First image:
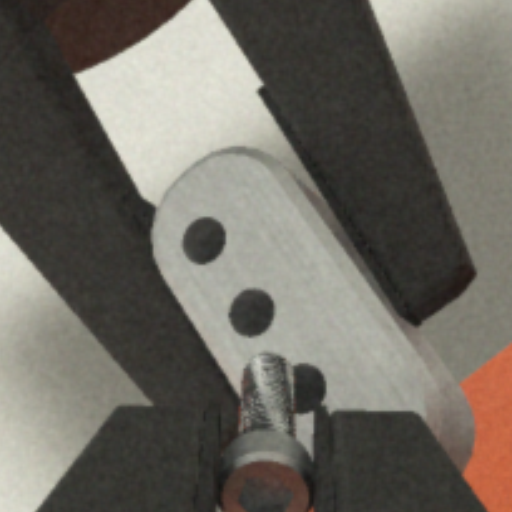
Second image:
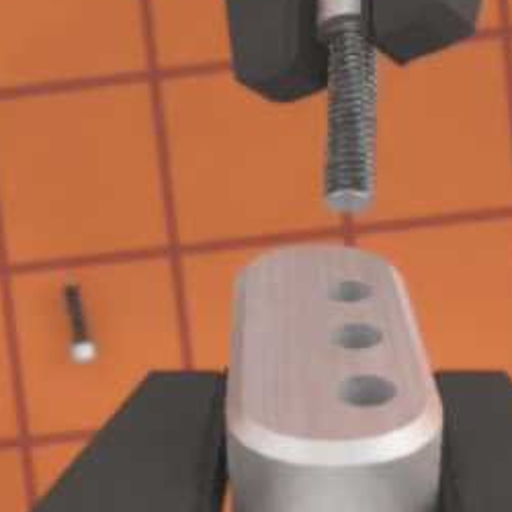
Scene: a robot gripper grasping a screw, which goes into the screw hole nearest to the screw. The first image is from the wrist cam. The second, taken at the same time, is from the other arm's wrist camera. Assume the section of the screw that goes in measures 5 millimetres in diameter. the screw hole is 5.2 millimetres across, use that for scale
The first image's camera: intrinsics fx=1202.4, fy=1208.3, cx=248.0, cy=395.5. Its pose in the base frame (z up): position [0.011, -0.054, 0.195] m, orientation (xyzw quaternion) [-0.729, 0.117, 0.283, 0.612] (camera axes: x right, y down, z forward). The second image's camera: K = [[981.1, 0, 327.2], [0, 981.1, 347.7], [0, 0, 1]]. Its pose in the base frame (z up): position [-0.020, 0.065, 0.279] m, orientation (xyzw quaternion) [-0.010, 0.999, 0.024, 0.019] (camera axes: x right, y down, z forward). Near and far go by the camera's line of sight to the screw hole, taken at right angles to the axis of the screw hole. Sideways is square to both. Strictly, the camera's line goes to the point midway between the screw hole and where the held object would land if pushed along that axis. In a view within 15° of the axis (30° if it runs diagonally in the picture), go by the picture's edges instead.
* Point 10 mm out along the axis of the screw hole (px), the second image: (348, 194)
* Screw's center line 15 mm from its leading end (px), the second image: (353, 61)
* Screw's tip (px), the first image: (268, 374)
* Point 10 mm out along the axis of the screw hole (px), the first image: (264, 373)
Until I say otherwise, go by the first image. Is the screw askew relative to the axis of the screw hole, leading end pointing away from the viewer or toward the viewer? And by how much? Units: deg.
Away, 34°
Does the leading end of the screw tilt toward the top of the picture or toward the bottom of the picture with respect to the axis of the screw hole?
Up
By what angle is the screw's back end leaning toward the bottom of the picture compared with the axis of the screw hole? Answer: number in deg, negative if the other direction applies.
24
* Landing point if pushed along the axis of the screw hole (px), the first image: (302, 388)
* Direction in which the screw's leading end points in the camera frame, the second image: [-0.04, 0.97, -0.23]
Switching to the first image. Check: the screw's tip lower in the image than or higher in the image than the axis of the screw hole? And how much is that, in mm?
0 mm
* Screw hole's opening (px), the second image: (347, 290)
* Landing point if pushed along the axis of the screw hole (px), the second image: (347, 291)
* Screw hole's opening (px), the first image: (302, 388)
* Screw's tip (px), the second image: (348, 203)
